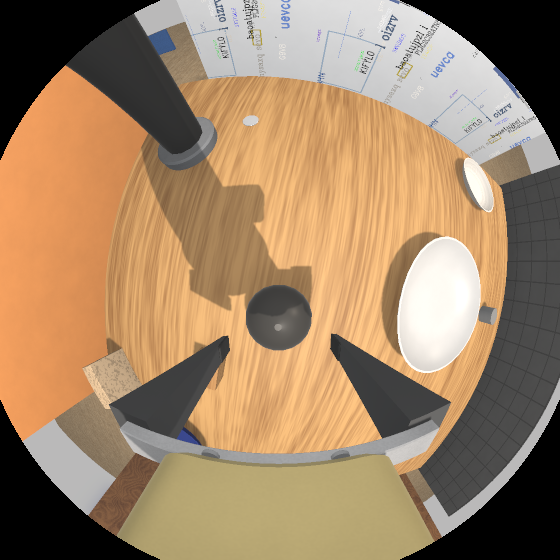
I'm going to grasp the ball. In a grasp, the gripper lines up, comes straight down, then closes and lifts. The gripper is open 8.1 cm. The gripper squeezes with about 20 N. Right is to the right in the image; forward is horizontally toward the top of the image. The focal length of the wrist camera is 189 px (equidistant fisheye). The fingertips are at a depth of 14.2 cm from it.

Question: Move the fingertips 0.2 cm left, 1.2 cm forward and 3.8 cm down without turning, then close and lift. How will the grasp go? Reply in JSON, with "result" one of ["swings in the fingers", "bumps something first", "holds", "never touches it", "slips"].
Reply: {"result": "holds"}

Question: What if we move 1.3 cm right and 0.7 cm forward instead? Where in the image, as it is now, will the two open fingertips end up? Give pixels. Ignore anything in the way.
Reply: [244, 335] and [346, 332]

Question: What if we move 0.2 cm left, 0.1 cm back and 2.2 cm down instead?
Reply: [233, 334] and [322, 333]
